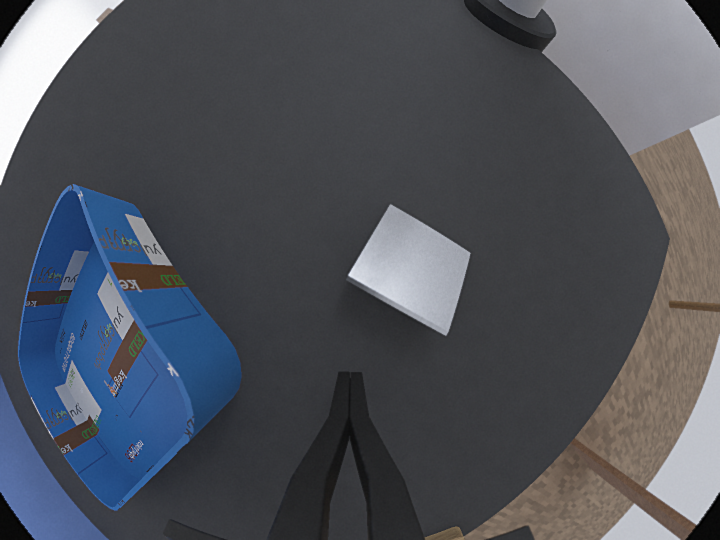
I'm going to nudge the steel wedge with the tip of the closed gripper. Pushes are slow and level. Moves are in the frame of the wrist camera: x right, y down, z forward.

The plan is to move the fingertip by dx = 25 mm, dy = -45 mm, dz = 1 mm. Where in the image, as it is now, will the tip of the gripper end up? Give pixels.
(406, 286)

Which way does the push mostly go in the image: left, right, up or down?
up

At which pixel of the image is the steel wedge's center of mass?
(409, 275)

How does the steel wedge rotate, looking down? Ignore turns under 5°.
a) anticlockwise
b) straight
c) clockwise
b

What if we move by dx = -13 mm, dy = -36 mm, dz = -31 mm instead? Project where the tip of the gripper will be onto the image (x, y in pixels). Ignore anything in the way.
(306, 321)
